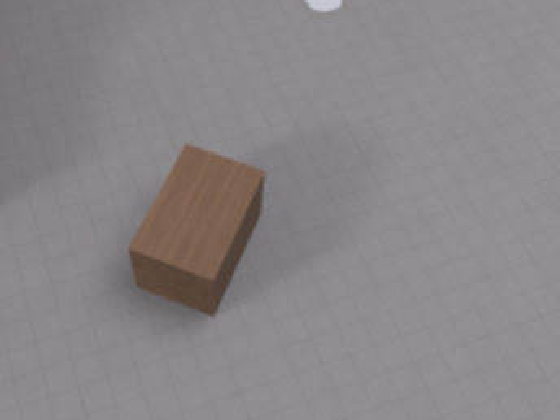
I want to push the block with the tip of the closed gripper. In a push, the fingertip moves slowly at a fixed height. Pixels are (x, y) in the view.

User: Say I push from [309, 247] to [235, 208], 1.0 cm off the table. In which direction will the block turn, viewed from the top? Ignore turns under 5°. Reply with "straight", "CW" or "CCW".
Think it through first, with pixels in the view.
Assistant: In the view, it goes mostly left.
The center of mass is at [199, 229]. Projected to the push's height, it's at [200, 240].
The push's line passes above the center of mass.
Pushing left, above the center of mass, turns it counterclockwise.
Answer: CCW
